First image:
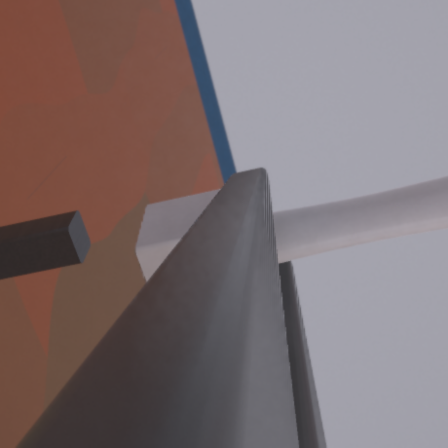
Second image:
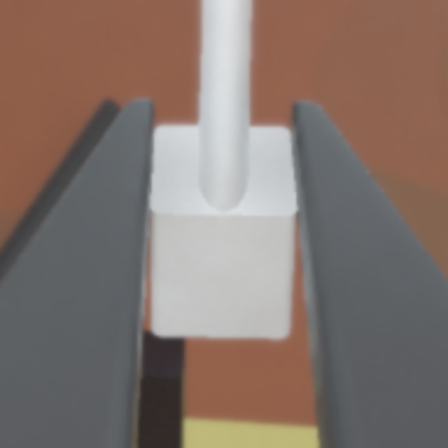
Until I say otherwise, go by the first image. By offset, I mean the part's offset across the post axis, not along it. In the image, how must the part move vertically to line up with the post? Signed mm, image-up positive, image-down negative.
+5.4 mm
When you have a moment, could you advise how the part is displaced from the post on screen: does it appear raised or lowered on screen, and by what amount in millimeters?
Lowered, 5.4 mm
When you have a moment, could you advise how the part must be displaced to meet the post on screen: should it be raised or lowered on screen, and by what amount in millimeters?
Raised, 5.4 mm
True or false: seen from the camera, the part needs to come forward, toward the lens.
True
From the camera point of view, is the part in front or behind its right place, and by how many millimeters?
Behind, 2.9 mm
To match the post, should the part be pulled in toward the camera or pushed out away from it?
Pulled in
